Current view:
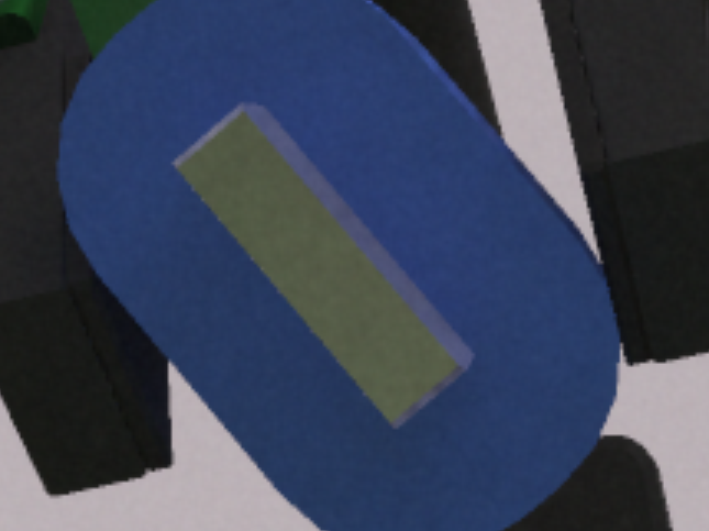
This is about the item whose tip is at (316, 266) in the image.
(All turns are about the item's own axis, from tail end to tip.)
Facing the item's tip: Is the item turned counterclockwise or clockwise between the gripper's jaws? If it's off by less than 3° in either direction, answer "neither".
Counterclockwise
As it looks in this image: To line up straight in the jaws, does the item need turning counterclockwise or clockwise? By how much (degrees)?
Clockwise, 27°
